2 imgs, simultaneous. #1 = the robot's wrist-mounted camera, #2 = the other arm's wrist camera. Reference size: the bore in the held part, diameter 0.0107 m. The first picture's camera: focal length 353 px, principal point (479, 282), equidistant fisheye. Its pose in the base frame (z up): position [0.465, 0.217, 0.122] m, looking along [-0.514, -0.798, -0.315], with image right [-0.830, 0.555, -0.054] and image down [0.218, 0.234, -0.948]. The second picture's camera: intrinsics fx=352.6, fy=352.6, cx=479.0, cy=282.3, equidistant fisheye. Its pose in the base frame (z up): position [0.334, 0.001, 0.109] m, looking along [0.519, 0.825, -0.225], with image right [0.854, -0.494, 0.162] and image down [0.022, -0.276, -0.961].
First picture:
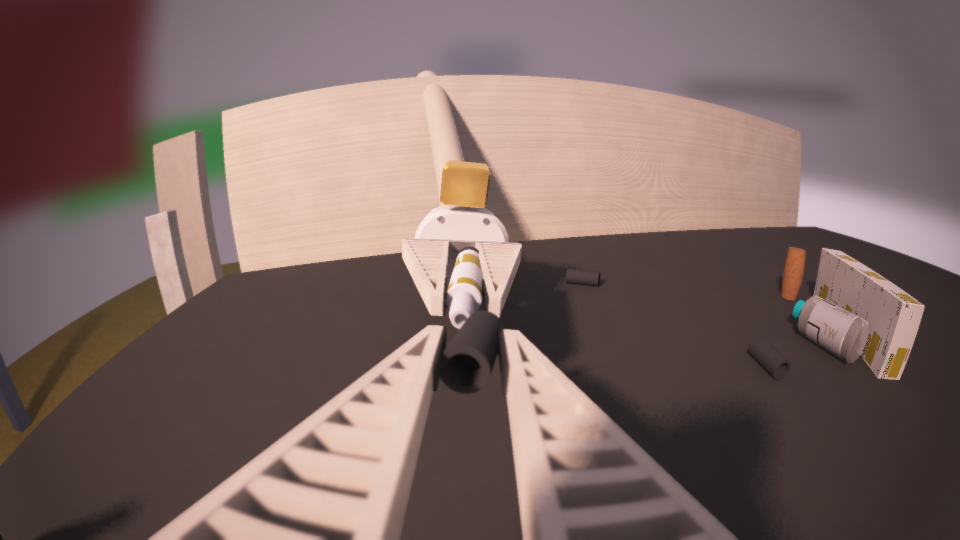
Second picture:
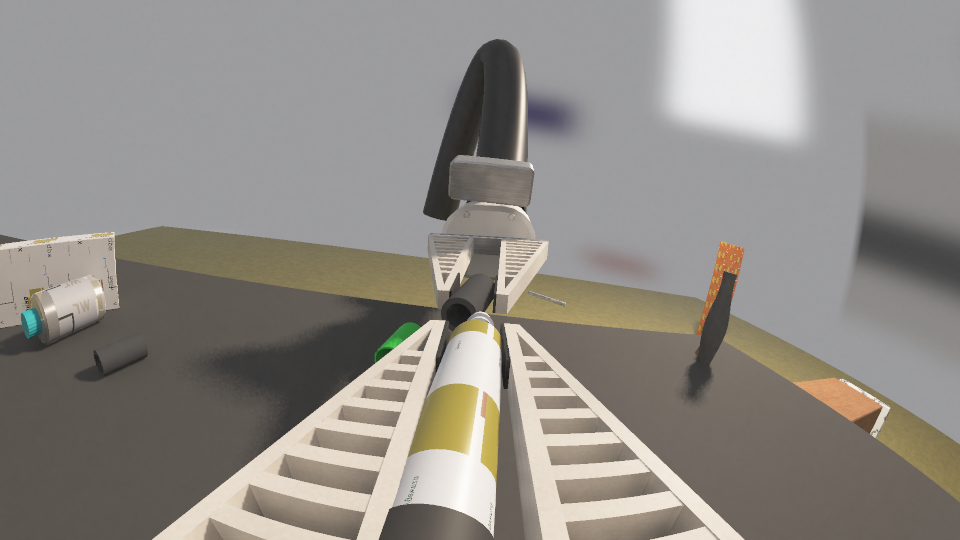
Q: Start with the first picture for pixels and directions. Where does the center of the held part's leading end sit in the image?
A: (484, 330)
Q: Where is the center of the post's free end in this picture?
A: (460, 319)
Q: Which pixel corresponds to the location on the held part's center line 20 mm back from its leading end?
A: (473, 350)
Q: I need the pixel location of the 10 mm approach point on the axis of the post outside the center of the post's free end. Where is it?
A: (459, 330)
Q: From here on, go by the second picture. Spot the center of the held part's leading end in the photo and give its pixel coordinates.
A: (458, 316)
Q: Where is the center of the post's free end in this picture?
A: (480, 321)
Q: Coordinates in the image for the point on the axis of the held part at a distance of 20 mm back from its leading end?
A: (472, 299)
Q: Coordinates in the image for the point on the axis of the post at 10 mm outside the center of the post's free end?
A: (482, 313)
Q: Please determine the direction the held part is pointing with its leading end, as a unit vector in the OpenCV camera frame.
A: [-0.26, 0.29, -0.92]
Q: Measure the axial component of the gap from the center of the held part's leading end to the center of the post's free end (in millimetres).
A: 6.8
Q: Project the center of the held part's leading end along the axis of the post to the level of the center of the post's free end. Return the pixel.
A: (456, 321)
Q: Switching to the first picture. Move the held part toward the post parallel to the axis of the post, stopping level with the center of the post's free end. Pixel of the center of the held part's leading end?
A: (484, 322)
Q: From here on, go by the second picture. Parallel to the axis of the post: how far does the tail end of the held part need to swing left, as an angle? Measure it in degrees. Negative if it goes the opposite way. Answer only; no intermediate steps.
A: 9
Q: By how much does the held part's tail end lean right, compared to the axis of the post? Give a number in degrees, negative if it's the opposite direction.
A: 9
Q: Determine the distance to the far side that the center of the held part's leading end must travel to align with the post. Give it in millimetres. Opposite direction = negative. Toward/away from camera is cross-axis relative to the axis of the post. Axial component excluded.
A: -2.9
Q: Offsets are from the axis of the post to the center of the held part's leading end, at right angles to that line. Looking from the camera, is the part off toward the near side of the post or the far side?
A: Far side
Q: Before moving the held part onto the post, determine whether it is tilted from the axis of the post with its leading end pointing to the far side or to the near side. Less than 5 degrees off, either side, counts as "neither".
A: Far side
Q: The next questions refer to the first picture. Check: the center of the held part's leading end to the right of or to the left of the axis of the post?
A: Right
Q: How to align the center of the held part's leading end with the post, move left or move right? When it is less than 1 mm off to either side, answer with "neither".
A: Left
